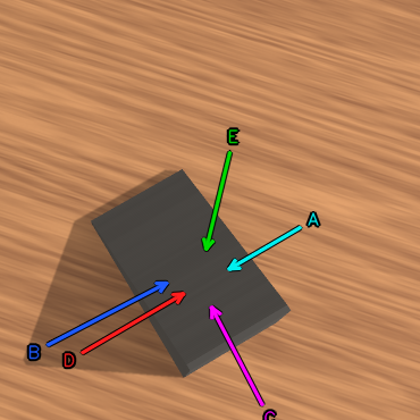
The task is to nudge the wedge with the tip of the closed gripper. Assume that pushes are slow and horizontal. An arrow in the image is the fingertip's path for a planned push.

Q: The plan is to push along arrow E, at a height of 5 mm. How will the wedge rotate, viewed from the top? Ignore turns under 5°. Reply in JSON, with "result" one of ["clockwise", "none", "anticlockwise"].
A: {"result": "anticlockwise"}
